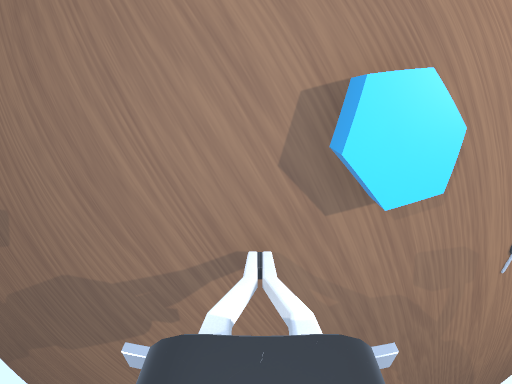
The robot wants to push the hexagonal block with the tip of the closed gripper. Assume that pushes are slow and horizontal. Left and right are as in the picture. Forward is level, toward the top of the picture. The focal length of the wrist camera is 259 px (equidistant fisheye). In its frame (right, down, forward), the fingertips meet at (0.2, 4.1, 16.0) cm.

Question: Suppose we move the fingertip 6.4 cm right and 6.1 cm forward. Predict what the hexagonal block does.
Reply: It slides along with almost no turn.

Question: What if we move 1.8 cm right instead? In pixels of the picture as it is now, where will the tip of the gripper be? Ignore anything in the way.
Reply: (288, 257)

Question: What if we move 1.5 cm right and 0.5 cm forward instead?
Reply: (284, 251)

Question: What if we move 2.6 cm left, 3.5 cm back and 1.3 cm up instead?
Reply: (220, 309)
